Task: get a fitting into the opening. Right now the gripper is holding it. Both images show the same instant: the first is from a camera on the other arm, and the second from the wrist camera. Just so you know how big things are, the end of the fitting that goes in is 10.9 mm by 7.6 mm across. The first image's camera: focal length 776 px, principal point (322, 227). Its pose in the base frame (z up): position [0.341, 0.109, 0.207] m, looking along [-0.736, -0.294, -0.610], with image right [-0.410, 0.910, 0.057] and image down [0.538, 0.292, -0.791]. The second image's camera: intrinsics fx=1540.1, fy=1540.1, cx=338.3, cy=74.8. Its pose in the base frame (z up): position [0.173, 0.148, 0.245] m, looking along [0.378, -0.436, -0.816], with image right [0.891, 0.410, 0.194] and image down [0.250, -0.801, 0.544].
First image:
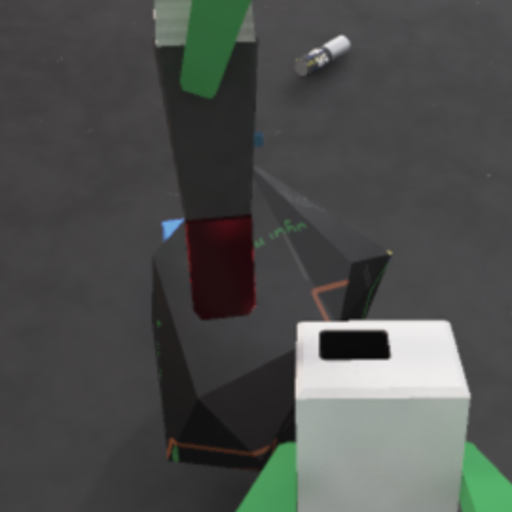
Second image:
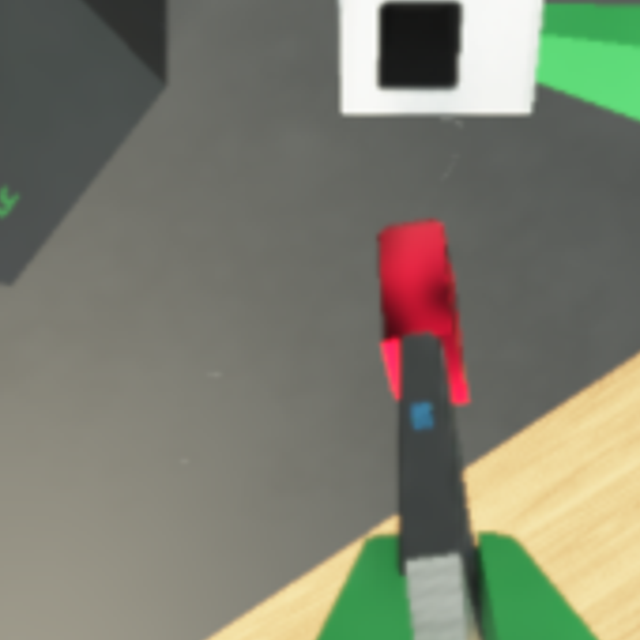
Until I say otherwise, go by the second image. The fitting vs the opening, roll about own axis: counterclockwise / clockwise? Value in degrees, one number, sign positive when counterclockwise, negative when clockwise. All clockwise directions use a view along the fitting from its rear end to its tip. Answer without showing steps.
10.9

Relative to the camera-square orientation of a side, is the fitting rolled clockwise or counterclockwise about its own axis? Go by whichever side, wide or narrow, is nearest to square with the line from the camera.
counterclockwise

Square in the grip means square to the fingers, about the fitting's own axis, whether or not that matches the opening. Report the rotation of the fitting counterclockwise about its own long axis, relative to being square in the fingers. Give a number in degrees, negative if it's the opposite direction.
10.9

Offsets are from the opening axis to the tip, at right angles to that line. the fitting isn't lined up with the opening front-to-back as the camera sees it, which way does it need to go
forward, toward the camera

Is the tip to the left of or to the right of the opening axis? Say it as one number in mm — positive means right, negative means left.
-2
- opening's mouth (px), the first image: (354, 344)
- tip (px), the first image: (224, 309)
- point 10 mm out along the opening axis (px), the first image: (355, 298)
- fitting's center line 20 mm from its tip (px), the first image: (216, 208)
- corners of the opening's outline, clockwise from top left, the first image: (320, 330), (385, 329), (390, 359), (321, 359)
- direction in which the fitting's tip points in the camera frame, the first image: [0.00, 0.89, 0.46]
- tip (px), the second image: (415, 247)
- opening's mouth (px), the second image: (419, 46)
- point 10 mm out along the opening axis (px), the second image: (424, 101)
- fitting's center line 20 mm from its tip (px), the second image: (426, 376)
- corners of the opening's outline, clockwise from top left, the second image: (380, 1), (461, 1), (456, 89), (378, 90)
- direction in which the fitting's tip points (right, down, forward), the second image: [-0.01, -0.60, 0.80]
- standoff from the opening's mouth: 8 mm
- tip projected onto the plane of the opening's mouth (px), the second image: (412, 202)
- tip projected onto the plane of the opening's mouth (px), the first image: (226, 345)
